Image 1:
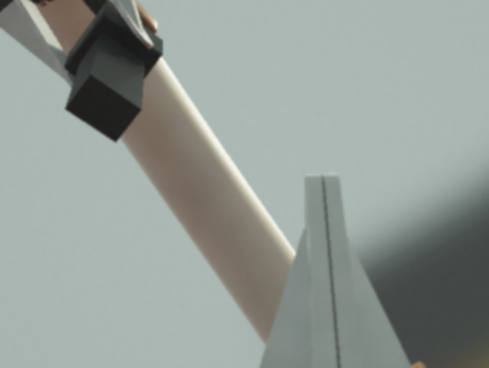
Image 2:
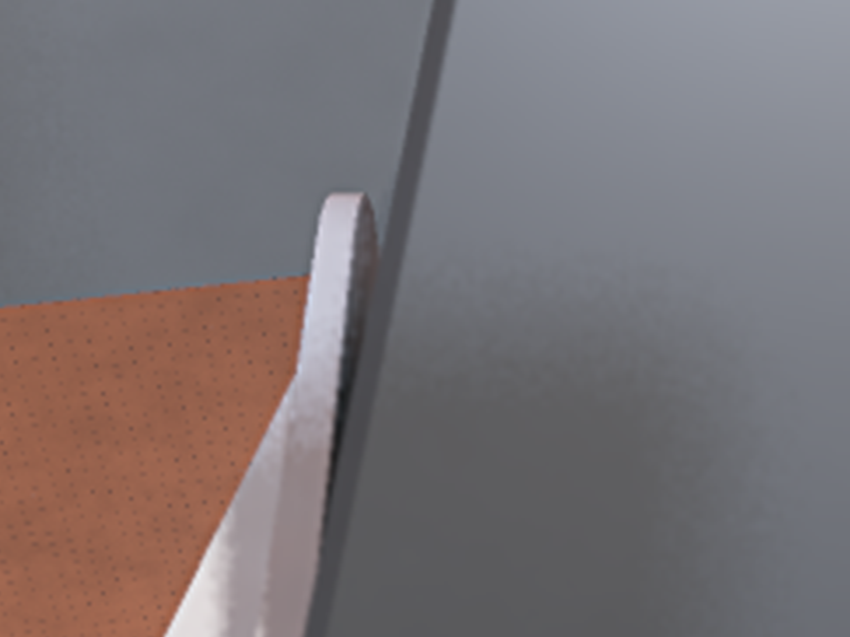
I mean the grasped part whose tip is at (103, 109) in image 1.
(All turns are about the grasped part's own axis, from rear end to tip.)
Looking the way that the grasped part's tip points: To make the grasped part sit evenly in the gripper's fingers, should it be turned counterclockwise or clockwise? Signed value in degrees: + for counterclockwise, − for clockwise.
13
